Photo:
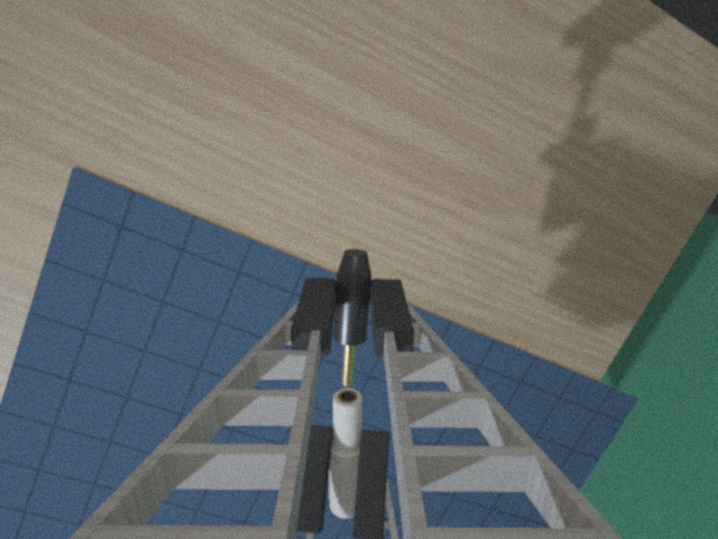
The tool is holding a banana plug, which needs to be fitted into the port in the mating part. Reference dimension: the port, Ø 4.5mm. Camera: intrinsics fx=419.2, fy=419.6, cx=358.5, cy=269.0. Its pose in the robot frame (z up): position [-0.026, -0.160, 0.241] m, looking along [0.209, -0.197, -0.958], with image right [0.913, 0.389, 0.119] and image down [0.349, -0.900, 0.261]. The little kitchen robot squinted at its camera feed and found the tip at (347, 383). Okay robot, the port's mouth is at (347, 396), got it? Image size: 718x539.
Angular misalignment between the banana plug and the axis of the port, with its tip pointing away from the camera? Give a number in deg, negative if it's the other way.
0
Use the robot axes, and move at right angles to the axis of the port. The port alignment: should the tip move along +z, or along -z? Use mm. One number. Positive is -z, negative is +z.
-2.4
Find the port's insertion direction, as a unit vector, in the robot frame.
[0.38, -0.92, -0.11]
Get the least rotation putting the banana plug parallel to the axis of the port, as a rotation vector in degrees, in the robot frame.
[0, 0, 3]
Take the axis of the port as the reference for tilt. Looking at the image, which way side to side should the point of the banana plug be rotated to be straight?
Right
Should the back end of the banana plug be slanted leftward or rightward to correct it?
It should be slanted leftward.
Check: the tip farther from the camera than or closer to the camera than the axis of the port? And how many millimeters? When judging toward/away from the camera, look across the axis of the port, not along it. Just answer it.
farther, 2.4 mm
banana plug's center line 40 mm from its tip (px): (354, 272)
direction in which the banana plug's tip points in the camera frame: [-0.07, 0.93, 0.37]
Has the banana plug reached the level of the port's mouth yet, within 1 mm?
no
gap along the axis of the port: 3.2 mm
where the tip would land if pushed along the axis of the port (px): (347, 391)
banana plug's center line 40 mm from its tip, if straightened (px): (348, 272)
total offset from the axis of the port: 2.4 mm
